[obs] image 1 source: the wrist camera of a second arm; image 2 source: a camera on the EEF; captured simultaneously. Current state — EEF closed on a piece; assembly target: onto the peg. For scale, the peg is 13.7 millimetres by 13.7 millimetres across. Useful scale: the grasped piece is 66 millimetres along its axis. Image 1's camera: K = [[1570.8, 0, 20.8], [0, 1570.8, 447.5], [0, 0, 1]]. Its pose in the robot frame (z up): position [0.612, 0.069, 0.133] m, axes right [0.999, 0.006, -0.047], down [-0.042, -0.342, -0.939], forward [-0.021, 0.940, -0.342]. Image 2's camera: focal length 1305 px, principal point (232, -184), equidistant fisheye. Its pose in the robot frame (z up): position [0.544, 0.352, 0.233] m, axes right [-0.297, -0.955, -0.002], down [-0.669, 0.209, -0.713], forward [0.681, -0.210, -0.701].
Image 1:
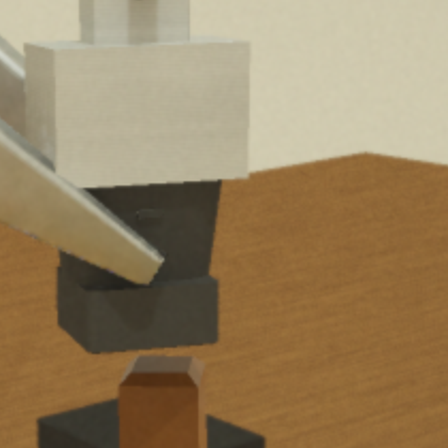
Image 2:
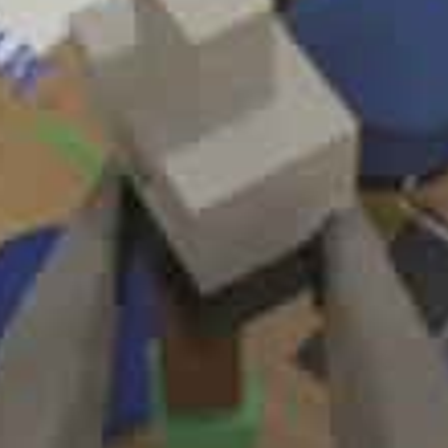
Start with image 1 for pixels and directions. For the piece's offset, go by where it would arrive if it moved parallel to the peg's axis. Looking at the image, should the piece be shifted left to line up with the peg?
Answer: No
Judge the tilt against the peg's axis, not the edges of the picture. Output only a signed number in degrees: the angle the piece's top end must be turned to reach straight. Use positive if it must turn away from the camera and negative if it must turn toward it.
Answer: -2.2
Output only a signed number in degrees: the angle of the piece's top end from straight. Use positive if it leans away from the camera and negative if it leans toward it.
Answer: 2.2
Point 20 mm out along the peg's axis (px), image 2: (189, 191)
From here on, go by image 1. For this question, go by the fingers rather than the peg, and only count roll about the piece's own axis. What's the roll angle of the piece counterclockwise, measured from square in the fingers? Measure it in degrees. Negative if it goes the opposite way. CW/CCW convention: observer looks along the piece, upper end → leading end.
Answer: +30.9
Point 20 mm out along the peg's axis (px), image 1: (160, 251)
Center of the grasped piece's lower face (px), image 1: (135, 333)
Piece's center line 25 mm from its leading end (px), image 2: (216, 170)
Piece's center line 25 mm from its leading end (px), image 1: (134, 186)
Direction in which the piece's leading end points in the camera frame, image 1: [0.03, 0.95, 0.31]
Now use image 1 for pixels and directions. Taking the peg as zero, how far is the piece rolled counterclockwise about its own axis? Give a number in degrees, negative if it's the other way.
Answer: +24.2
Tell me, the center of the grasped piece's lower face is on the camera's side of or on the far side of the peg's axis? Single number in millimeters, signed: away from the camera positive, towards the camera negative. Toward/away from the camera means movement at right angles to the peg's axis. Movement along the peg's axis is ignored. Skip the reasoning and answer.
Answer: -4
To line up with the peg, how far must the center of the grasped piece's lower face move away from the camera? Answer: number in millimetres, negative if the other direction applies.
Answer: +4
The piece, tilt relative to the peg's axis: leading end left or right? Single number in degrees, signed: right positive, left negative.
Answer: -0.9
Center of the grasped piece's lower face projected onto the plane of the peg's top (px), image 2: (226, 274)
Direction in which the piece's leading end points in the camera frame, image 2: [0.04, 0.72, 0.70]
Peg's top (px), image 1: (162, 363)
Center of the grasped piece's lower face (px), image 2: (225, 255)
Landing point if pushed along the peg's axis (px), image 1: (136, 371)
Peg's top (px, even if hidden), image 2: (193, 254)
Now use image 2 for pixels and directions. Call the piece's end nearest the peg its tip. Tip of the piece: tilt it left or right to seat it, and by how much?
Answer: Left by 2.3°
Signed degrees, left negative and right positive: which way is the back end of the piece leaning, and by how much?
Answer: -2.3°
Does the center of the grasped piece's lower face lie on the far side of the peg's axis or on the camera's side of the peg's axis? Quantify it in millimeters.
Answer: 4 mm to the camera's side
